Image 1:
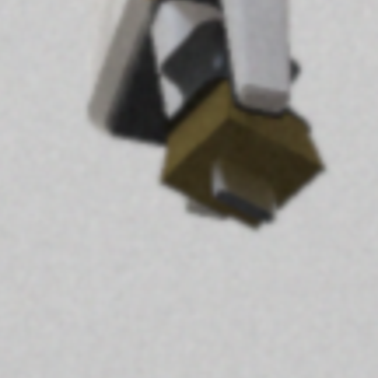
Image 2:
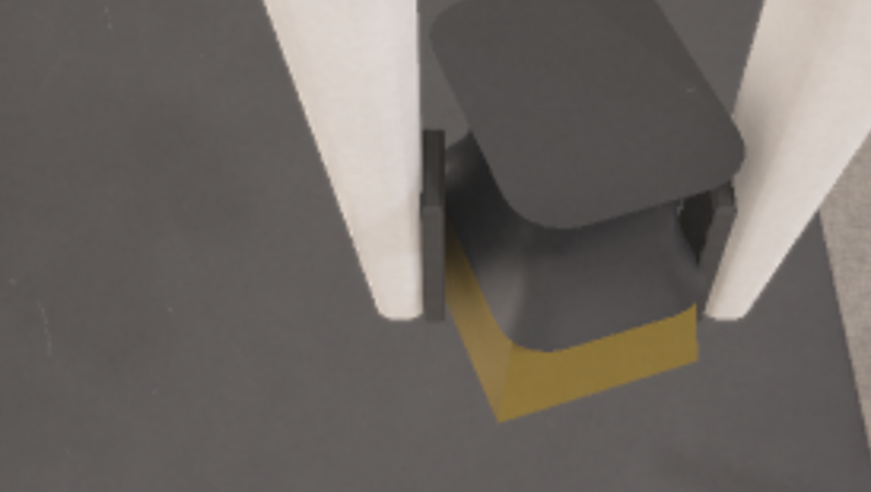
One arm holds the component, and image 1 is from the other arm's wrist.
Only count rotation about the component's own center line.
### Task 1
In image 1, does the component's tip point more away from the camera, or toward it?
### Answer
toward
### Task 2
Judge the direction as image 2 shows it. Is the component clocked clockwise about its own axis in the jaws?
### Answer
no
